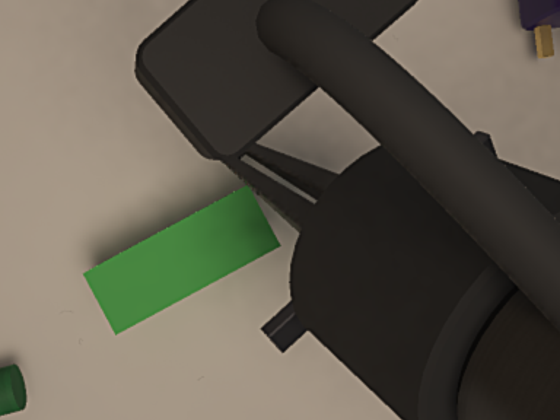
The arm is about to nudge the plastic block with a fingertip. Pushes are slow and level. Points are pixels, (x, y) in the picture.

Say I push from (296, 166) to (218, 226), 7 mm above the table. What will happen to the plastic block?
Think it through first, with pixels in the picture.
In the picture, it goes mostly left.
The center of mass is at (180, 257).
The push's line passes through the center of mass.
Pushing left, through the center of mass, slides it with almost no turn.
Answer: It slides along with almost no turn.
